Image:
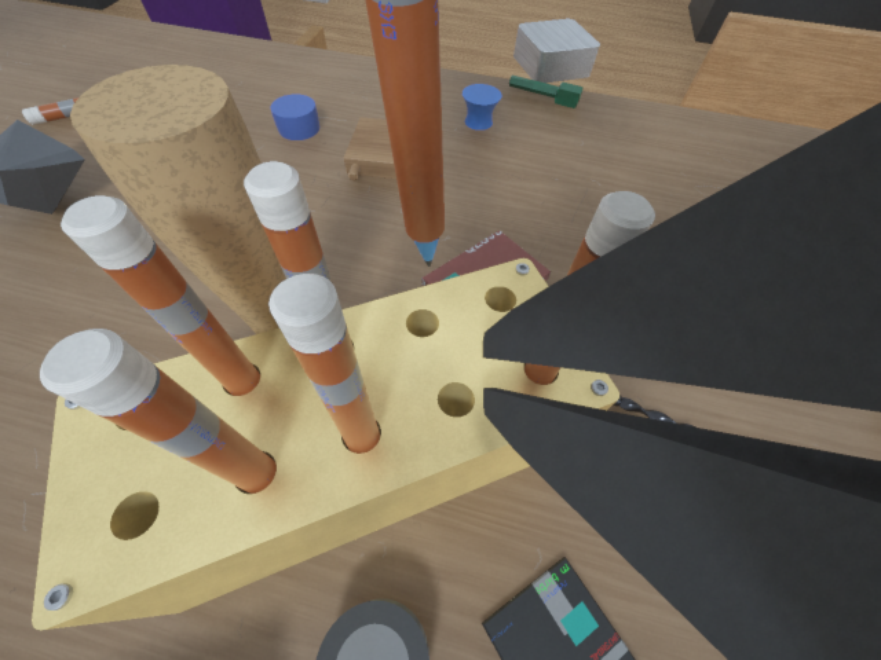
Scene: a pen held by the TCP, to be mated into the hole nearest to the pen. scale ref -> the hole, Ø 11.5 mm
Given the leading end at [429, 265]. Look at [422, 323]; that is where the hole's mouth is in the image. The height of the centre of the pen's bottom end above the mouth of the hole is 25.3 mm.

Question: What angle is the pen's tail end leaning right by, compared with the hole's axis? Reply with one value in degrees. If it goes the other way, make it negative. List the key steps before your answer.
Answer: Leading end at [429, 265]
50 mm back along its center line: [413, 113]
If it were straight, that would be at [431, 86]
The difference has a component of 17.2 px left
At about 5.49 px/mm, that's 17.2 / 5.49 = 3.1 mm
Its tail end leans asin(3.1 / 50) = 4° that way, so its leading end points right
Answer: -4
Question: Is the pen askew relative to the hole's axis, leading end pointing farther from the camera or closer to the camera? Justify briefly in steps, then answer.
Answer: If it were straight, the pen would be seen about 41° from end-on
It's seen about 32° from end-on
Its tail end leans 41 - 32 = 9° closer to the camera, so its leading end points farther from the camera
Answer: farther
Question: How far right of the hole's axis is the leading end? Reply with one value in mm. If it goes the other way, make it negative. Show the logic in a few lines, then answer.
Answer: Leading end at [429, 265], hole at [422, 323]
Gap along the axis ≈ 25.3 mm
Pushed straight in, it lands at [428, 314]
Its miss has a component of 5.9 px right
Scale that way ≈ 2.91 px/mm
Offset = 5.9 / 2.91 = 2.0 mm
Answer: 2.0
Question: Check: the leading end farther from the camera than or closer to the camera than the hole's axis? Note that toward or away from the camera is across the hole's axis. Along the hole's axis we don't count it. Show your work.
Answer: Leading end at [429, 265], hole at [422, 323]
Gap along the axis ≈ 25.3 mm
Pushed straight in, it lands at [428, 314]
Its miss has a component of 8.7 px farther from the camera
Scale that way ≈ 2.42 px/mm
Offset = 8.7 / 2.42 = 3.6 mm
Answer: farther
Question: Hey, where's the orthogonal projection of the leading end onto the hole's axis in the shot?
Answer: [422, 274]
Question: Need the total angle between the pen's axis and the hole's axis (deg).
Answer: 10
